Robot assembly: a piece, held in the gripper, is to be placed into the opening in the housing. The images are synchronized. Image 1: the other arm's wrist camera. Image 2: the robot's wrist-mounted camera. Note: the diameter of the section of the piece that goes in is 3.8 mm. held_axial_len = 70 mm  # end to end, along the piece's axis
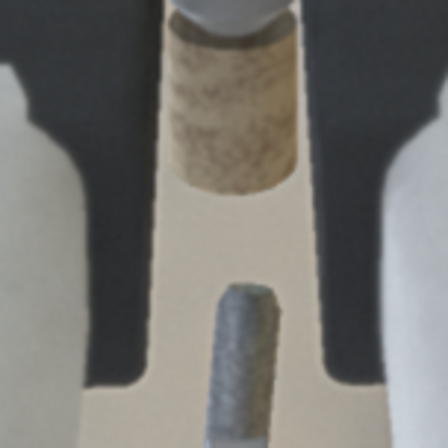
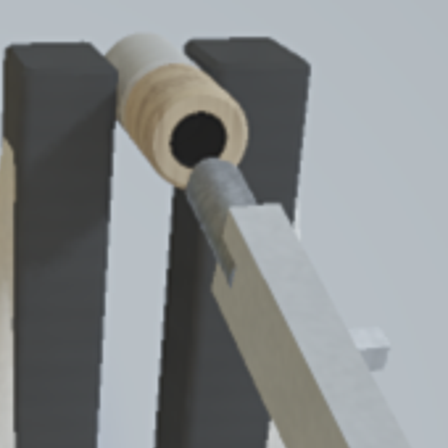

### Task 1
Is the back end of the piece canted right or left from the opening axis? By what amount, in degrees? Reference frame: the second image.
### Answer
6° right
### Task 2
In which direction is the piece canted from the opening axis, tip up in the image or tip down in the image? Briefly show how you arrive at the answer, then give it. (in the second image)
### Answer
Tip at x=208, y=175
20 mm back along its center line: x=302, y=363
If it were straight, that would be at x=287, y=265
The difference has a component of 106.5 px down in the image
At about 16.19 px/mm, that's 106.5 / 16.19 = 6.6 mm
Its back end leans asin(6.6 / 20) = 19° that way, so its tip points up in the image
So: Up
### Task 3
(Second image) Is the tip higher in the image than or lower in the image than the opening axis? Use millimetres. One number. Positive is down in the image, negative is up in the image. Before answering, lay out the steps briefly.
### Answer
Tip at x=208, y=175, opening at x=198, y=140
Gap along the axis ≈ 7.7 mm
Pushed straight in, it lands at x=184, y=147
Its miss has a component of 7.1 px down in the image
Scale that way ≈ 13.78 px/mm
Offset = 7.1 / 13.78 = 0.5 mm
So: +0.5
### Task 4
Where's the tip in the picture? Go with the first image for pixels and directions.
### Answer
x=250, y=288
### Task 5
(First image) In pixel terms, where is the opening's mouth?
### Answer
x=233, y=167
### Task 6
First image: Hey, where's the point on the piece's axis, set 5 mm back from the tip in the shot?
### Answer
x=242, y=373
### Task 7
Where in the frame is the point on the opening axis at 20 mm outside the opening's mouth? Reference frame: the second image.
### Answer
x=270, y=218
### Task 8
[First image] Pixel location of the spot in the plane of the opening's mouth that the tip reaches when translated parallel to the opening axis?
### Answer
x=250, y=171
